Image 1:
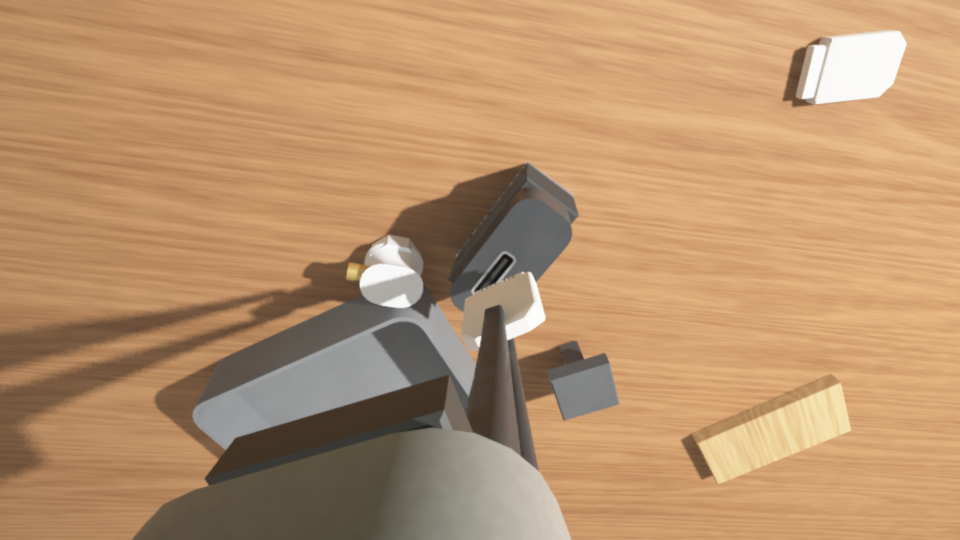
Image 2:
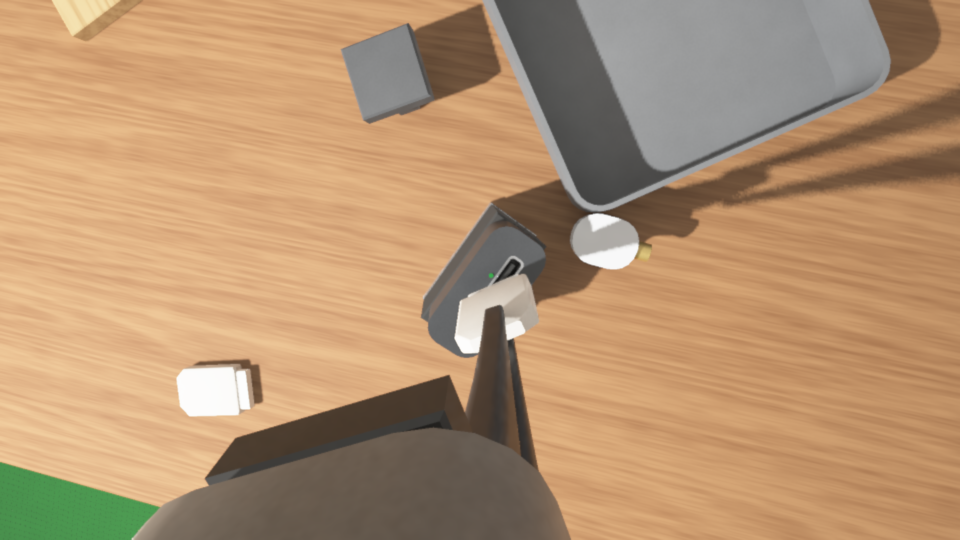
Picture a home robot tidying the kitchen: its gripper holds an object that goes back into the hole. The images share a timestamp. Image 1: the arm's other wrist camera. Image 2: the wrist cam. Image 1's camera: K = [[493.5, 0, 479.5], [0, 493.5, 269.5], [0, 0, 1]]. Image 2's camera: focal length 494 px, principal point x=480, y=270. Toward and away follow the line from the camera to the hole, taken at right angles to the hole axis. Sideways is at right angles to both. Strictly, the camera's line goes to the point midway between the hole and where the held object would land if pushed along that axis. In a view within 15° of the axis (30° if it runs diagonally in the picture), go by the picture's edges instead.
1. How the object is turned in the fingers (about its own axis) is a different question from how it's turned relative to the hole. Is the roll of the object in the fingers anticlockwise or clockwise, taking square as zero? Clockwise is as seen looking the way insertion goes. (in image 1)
Anticlockwise
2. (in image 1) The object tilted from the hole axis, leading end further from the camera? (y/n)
Yes
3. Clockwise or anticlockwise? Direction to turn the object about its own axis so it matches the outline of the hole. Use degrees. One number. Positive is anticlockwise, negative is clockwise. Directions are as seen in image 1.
+29
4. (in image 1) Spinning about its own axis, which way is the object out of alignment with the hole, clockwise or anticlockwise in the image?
It's out clockwise.
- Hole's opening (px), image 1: x=493, y=276
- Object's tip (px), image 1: x=500, y=287
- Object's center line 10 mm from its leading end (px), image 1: x=500, y=296
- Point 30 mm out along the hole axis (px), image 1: x=487, y=307
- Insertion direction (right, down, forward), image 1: [0.10, -0.40, 0.91]
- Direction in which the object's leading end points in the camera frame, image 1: [0.02, -0.32, 0.95]
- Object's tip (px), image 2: x=495, y=289
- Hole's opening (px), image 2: x=501, y=282
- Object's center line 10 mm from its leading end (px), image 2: x=495, y=298
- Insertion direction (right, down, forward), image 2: [-0.06, -0.23, 0.97]
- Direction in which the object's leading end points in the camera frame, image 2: [0.02, -0.32, 0.95]
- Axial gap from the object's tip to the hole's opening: 11 mm
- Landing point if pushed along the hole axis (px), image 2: x=493, y=282
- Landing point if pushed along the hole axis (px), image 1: x=501, y=276
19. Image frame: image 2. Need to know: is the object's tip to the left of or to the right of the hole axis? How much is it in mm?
3 mm left
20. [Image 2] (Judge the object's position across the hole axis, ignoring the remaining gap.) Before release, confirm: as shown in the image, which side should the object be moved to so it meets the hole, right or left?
Right
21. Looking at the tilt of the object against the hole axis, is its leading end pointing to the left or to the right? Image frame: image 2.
Right
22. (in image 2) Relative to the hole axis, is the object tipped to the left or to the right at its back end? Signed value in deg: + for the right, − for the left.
-6
